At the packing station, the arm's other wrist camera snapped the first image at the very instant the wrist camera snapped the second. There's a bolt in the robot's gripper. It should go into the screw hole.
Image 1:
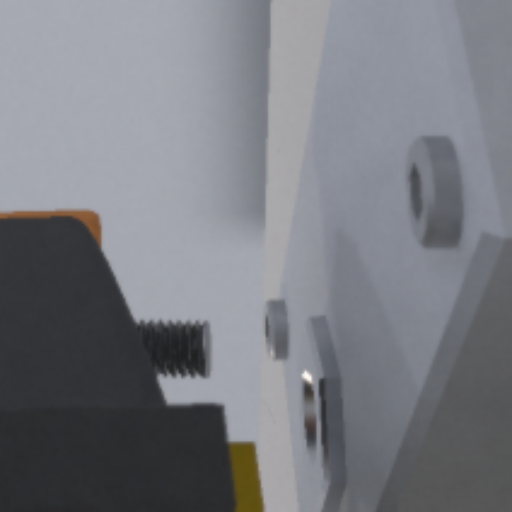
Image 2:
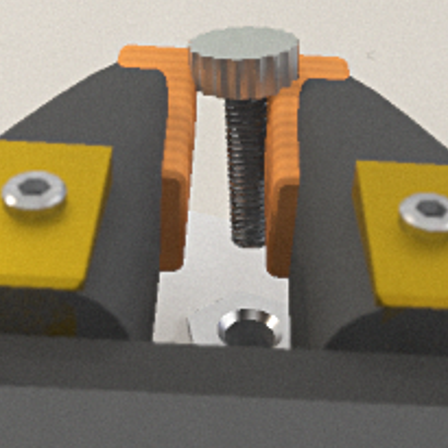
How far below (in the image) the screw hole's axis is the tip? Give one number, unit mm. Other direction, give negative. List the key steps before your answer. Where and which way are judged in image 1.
Tip at x=208, y=349, screw hole at x=309, y=415
Gap along the axis ≈ 7.6 mm
Pushed straight in, it lands at x=297, y=348
Its miss has a component of 67.5 px toward the top of the picture
Scale that way ≈ 12.67 px/mm
Offset = 67.5 / 12.67 = 5.3 mm
=> -5.3

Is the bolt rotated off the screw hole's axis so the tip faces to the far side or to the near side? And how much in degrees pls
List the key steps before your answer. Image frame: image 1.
If it were straight, the bolt would be seen about 86° from end-on
It's seen about 96° from end-on
Its rear end leans 96 - 86 = 10° to the far side, so its tip points to the near side
=> 10 degrees to the near side

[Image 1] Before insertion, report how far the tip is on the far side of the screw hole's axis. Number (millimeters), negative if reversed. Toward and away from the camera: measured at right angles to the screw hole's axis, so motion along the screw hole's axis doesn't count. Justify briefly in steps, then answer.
Image 1: tip at x=208, y=349, screw hole at x=309, y=415
Image 2: tip at x=251, y=240, screw hole at x=250, y=330
Let g be the gap along the axis, d the offset away from image 1's camera, and s the offset downward in image 1
s ≈ -5.3 mm
In image 1 it looks 8.2 mm out along the axis: 0.99 g + 0.13 d = 8.2
In image 2 it looks -0.7 mm across the axis (right is positive): -0.8 d - 0.6 s = -0.7
Solving: g = 7.6 mm, d = 4.8 mm
=> 4.8
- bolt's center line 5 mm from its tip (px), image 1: x=151, y=348
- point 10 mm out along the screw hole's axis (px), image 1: x=187, y=417
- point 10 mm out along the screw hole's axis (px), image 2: x=256, y=262
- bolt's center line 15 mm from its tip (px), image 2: x=246, y=121
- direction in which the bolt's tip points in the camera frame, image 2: [0.04, 0.90, 0.43]
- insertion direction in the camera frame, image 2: [-0.06, 0.83, 0.55]
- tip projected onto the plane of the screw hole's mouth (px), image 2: x=247, y=290

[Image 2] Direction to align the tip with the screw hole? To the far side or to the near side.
near side

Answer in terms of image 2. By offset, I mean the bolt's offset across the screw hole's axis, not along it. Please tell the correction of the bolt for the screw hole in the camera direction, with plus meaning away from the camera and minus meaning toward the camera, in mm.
-7.2 mm
